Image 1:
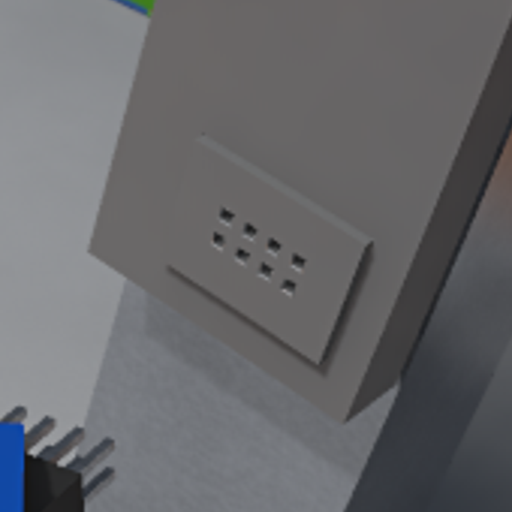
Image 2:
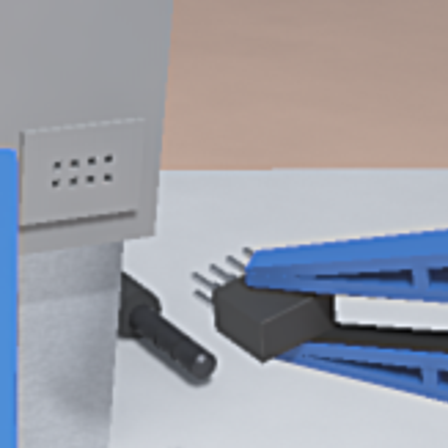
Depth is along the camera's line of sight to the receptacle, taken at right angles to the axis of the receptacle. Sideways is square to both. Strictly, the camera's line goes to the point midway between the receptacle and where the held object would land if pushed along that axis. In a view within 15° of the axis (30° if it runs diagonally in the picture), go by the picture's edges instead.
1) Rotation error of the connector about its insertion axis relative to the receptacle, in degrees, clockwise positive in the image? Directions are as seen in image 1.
-15
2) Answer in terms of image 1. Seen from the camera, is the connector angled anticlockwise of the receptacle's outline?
Yes
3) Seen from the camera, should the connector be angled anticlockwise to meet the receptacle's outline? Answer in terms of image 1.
No
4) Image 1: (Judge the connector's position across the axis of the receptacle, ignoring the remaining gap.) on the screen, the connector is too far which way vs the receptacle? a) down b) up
a
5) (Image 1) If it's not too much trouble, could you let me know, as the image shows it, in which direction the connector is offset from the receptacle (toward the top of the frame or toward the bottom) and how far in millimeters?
Toward the bottom of the frame, 7.0 mm
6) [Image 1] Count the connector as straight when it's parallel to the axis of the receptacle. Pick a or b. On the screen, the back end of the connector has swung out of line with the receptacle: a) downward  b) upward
a
